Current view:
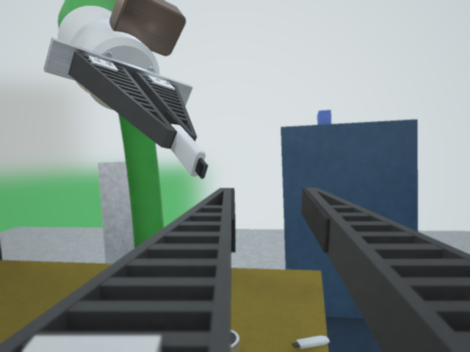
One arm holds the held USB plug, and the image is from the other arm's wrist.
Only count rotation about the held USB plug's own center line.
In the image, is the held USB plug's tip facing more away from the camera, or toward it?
toward
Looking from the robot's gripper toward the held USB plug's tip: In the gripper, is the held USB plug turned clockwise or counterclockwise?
clockwise
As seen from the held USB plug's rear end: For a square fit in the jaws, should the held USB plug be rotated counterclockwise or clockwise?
counterclockwise
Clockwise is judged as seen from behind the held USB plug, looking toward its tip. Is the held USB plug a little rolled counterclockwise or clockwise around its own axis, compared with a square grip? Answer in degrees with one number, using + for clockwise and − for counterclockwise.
+8
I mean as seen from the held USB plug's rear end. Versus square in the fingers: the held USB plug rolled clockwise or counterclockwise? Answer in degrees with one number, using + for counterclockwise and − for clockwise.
-8
